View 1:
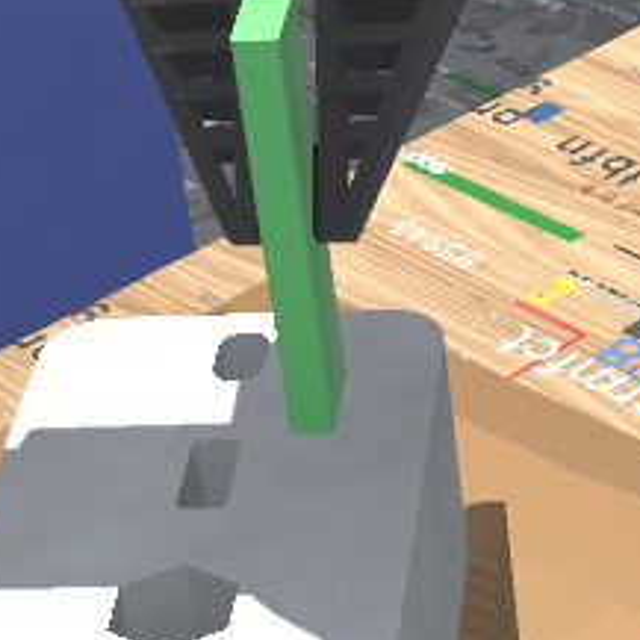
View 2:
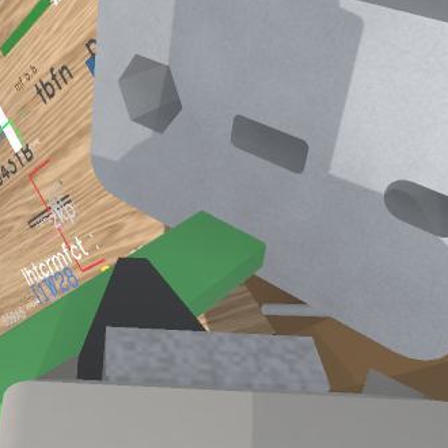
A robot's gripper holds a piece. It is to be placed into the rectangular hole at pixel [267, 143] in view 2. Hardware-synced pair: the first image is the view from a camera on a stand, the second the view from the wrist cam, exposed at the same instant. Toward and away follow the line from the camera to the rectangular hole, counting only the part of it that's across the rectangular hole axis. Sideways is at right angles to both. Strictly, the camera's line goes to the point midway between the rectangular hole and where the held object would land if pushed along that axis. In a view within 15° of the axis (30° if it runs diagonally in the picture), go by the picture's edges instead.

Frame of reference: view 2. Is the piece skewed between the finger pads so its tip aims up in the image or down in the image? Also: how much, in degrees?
0°
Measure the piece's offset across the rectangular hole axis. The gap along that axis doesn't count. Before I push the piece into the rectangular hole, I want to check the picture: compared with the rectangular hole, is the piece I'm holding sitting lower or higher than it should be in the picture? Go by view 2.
lower
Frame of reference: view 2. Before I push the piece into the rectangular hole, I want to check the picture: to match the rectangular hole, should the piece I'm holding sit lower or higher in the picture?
higher
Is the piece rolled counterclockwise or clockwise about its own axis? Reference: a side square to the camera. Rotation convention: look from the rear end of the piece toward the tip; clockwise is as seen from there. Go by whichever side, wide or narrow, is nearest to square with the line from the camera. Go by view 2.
counterclockwise
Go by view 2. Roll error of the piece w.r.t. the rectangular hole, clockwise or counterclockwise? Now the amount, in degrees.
0°
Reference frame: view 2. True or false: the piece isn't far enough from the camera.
False
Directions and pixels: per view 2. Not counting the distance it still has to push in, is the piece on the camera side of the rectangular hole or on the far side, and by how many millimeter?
On the far side, 15 mm.
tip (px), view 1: (319, 402)
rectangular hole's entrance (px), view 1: (209, 473)
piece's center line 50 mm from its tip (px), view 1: (280, 139)
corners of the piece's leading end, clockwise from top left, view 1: (304, 372), (347, 371), (334, 434), (289, 435)
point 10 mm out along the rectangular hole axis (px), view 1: (200, 425)
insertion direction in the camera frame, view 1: [0.07, 0.82, 0.57]
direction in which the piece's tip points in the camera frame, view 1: [0.07, 0.82, 0.57]
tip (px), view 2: (229, 238)
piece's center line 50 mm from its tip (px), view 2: (79, 343)
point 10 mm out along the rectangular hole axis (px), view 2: (244, 157)
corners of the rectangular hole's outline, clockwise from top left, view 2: (234, 112), (310, 142), (302, 176), (229, 144)
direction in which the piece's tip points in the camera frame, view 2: [0.70, -0.30, 0.65]
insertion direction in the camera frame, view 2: [0.70, -0.30, 0.65]
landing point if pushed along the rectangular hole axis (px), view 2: (259, 218)
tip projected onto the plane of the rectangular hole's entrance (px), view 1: (328, 465)
